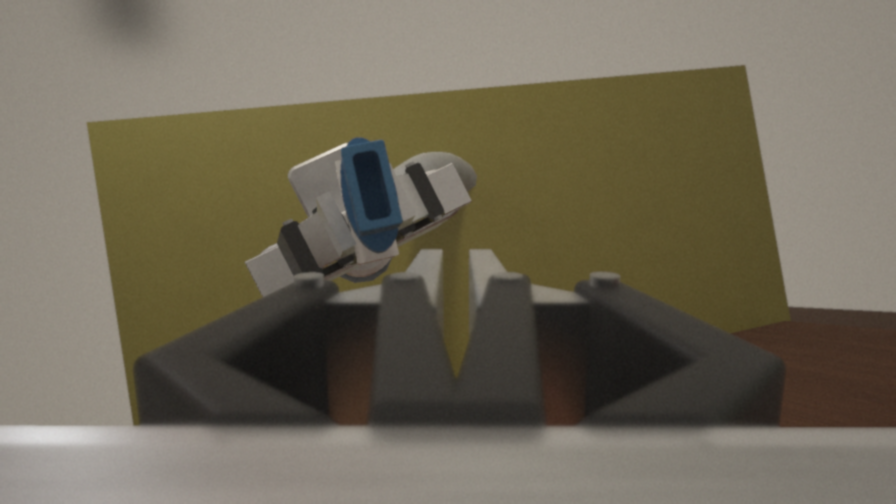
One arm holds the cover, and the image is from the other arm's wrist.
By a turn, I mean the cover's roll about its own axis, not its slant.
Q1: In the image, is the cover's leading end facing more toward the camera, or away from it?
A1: toward
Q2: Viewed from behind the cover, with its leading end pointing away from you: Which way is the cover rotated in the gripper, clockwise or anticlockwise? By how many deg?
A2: anticlockwise, 14°
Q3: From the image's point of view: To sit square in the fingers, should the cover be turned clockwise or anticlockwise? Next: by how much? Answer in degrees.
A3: anticlockwise, 14°
